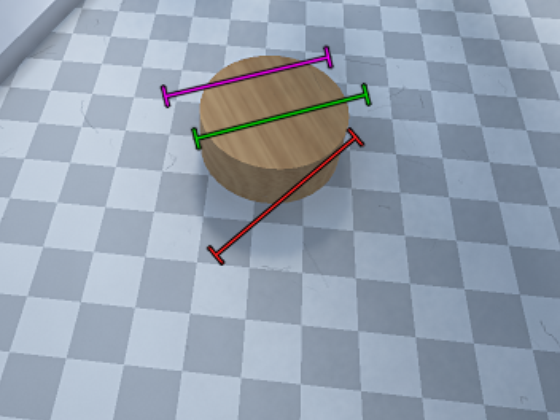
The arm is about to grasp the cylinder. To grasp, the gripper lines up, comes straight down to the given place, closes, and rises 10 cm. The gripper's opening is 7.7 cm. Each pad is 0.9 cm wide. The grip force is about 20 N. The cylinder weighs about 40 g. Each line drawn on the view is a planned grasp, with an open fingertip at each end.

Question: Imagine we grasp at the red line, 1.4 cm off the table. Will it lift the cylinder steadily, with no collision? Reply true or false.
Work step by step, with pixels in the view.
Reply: Open fingertips: (215, 255) and (355, 137)
Way in: clear.
The fingers overlap it by 1.0 cm from their tips.
They only catch its edge, so the first finger pushes it aside.
Answer: false
